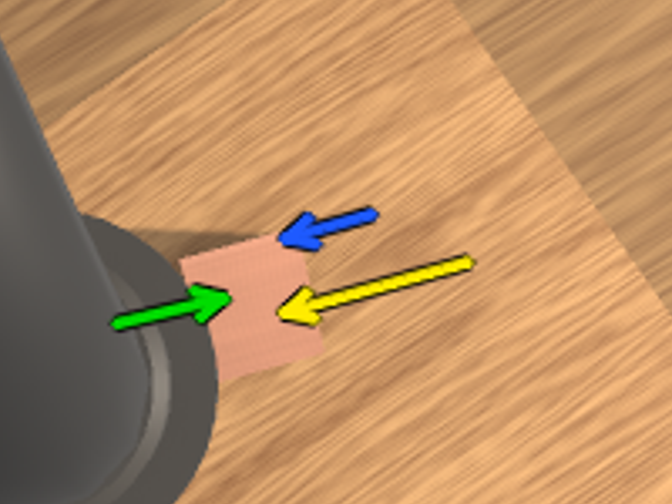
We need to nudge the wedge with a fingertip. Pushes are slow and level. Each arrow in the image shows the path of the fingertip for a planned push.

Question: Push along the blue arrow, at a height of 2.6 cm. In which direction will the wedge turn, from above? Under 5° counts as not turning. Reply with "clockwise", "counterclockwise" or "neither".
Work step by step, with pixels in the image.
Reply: The push goes from (371, 214) to (286, 238).
In the image, it goes mostly left.
The center of mass is at (248, 290).
The push's line passes above the center of mass.
Pushing left, above the center of mass, turns it counterclockwise.
Answer: counterclockwise
